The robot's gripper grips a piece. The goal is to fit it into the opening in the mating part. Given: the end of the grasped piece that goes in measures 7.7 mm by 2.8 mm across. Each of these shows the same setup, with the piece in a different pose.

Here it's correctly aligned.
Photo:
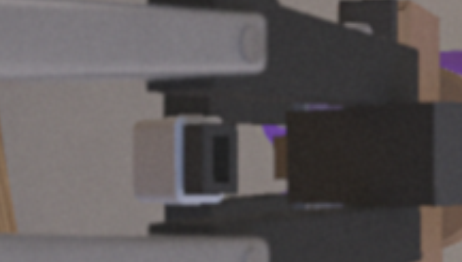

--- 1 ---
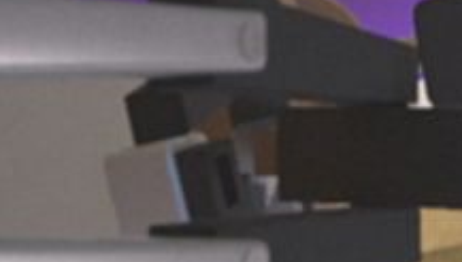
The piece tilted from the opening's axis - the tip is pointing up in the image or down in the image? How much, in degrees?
up, 7 deg
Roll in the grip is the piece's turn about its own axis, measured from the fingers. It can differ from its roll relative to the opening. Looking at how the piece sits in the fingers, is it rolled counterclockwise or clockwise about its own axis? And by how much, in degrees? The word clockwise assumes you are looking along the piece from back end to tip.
counterclockwise, 4 deg
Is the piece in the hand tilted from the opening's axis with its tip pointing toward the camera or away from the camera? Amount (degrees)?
toward, 3 deg
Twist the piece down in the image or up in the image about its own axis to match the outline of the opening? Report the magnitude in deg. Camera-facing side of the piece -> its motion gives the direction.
down, 10 deg
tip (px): (257, 152)
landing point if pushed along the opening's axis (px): (228, 156)

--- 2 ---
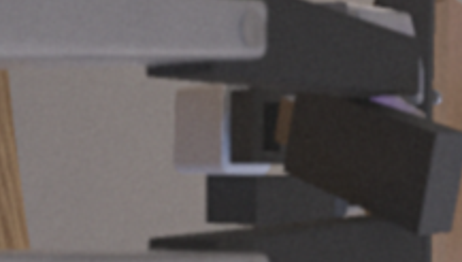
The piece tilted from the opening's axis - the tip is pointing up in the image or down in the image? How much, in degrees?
up, 16 deg
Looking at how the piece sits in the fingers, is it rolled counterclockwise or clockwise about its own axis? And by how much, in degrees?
0 deg
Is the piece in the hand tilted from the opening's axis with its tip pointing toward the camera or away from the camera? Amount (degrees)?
away, 3 deg
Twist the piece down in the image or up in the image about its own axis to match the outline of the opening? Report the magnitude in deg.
up, 2 deg
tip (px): (284, 118)
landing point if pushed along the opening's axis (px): (269, 119)

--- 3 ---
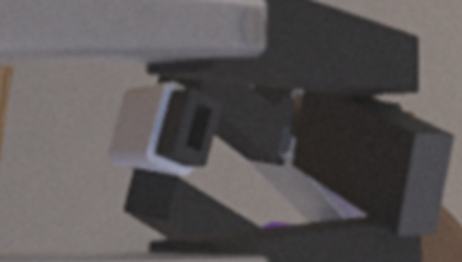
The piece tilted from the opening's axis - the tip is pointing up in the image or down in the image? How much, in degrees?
up, 17 deg
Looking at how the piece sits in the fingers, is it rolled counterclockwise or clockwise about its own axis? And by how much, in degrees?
clockwise, 2 deg
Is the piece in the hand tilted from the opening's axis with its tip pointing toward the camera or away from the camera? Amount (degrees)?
away, 12 deg
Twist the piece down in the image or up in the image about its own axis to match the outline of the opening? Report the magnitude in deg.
up, 19 deg
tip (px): (299, 113)
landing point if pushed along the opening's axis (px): (216, 119)

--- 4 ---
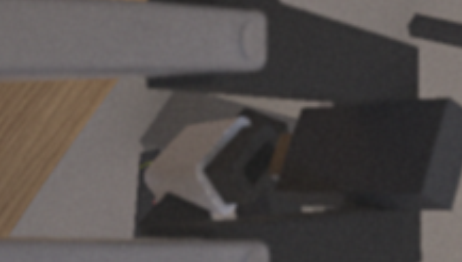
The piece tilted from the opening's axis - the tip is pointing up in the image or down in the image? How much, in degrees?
up, 3 deg
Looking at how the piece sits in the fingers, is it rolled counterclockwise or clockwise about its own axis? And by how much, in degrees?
clockwise, 24 deg
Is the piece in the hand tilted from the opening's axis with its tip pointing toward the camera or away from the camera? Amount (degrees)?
away, 4 deg
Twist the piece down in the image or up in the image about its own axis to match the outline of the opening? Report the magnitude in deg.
up, 28 deg
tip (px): (279, 157)
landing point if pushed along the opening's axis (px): (259, 160)

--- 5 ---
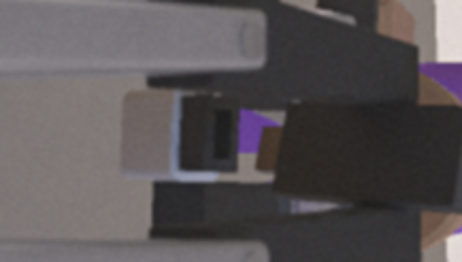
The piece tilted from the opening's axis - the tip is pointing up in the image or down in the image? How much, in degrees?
up, 2 deg
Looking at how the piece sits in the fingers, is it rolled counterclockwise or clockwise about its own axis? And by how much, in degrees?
clockwise, 14 deg
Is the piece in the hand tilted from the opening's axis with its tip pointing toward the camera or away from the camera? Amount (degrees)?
toward, 8 deg
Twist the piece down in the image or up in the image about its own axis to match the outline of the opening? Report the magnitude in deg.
down, 11 deg
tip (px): (262, 149)
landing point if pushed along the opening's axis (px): (231, 149)
